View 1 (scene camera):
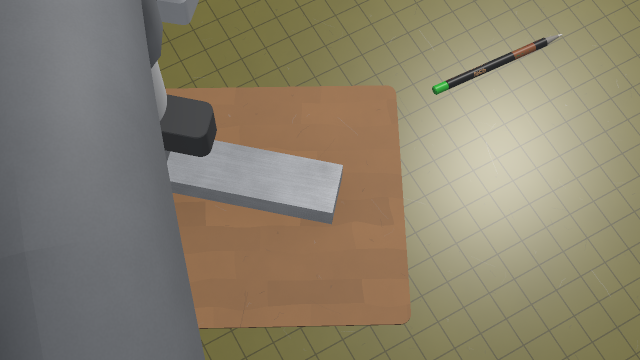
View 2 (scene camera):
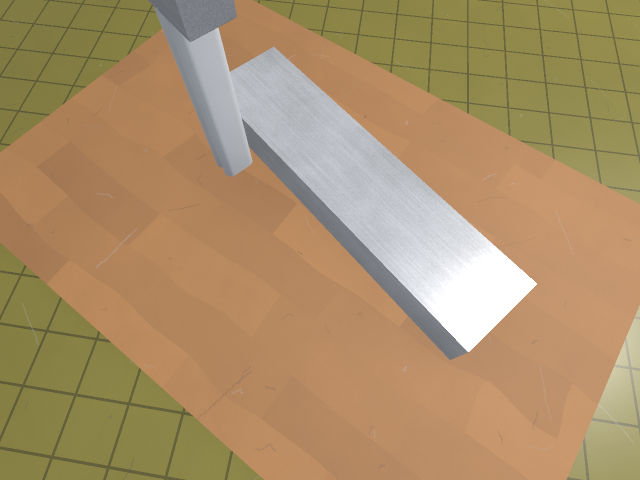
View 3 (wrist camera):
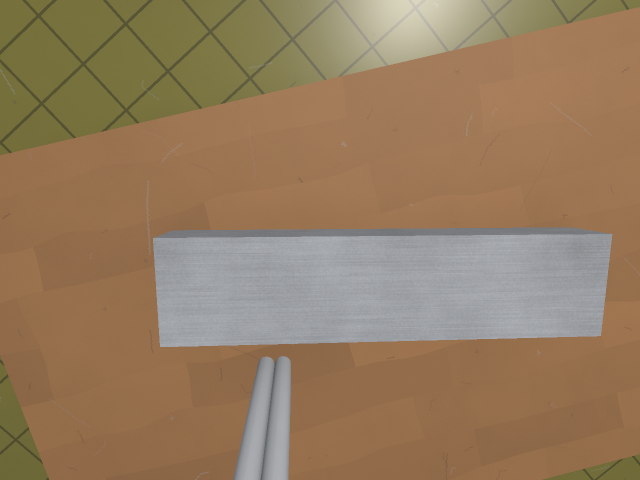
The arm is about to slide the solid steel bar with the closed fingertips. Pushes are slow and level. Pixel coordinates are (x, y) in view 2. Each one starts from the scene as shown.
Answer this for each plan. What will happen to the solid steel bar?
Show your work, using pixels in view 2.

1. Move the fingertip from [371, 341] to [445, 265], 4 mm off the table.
Center of mass: [351, 185]
Looking along the push, its line passes 59 mm right of the center of mass.
Pushing on the right turns it counterclockwise.
Answer: It slides, and turns counterclockwise by about 20° (seen from above).

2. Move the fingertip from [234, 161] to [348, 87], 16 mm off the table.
Center of mass: [351, 185]
Looking along the push, its line passes 46 mm left of the center of mass.
Pushing on the left turns it clockwise.
Answer: It slides, and turns clockwise by about 35° (seen from above).

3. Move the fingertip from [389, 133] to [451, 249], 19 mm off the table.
Center of mass: [351, 185]
Looking along the push, its line passes 27 mm left of the center of mass.
Pushing on the left turns it clockwise.
Answer: It slides, and turns clockwise by about 10° (seen from above).

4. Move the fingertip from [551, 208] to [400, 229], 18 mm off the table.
Center of mass: [351, 185]
Looking along the push, its line passes 30 mm left of the center of mass.
Pushing on the left turns it clockwise.
Answer: It slides, and turns clockwise by about 15° (seen from above).

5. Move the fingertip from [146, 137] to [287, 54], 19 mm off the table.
Center of mass: [351, 185]
Looking along the push, its line passes 84 mm left of the center of mass.
Pushing on the left turns it clockwise.
Answer: It slides, and turns clockwise by about 25° (seen from above).
